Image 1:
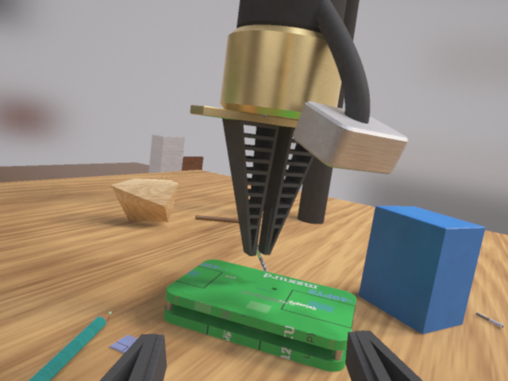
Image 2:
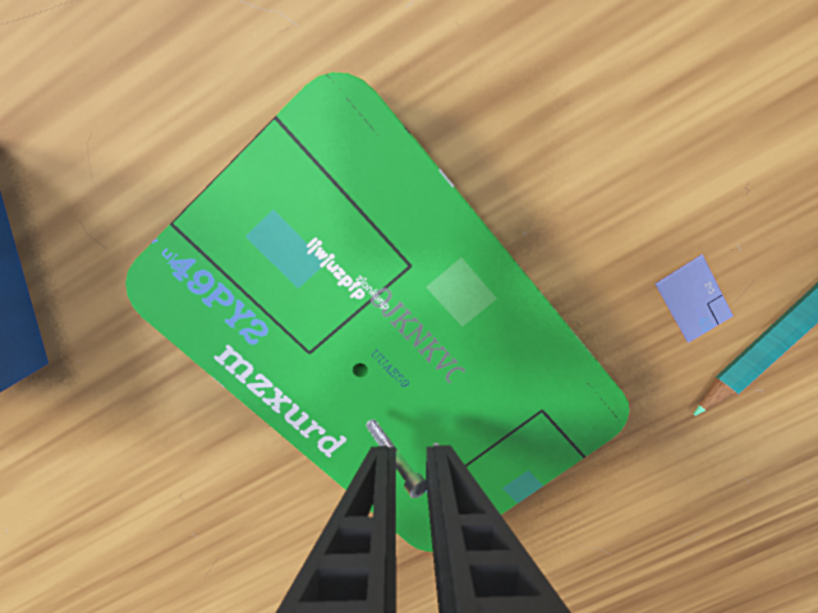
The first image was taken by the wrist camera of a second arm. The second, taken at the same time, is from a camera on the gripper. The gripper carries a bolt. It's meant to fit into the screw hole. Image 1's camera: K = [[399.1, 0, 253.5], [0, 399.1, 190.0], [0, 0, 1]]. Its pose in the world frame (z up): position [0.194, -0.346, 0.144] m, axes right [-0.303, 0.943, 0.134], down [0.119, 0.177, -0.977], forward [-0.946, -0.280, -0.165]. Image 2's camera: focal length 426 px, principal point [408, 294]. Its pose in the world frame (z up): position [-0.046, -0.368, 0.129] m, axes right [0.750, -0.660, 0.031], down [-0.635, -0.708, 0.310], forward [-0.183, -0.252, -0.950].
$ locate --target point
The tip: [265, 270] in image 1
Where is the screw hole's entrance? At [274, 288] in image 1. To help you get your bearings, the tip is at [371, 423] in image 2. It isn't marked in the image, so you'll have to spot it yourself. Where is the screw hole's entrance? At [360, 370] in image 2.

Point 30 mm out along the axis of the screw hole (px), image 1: [279, 251]
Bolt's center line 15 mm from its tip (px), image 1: [258, 254]
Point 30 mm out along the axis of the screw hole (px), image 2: [349, 437]
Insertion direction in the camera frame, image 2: [-0.03, -0.31, 0.95]
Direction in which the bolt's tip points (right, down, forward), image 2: [-0.52, -0.39, 0.77]
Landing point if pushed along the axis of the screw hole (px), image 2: [373, 400]
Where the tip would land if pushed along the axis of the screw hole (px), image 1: [263, 284]

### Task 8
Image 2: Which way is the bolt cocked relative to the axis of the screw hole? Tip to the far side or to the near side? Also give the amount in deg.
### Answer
Near side, 4°

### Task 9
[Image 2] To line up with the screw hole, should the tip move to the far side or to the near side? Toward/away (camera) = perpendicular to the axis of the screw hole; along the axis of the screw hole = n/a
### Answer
Near side

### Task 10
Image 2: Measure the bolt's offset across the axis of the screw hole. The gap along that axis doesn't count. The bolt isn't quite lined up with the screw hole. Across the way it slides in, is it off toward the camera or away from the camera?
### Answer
away

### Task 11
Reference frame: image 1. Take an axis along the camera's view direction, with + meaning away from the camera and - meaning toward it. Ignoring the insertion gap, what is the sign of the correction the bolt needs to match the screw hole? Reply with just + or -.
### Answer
-
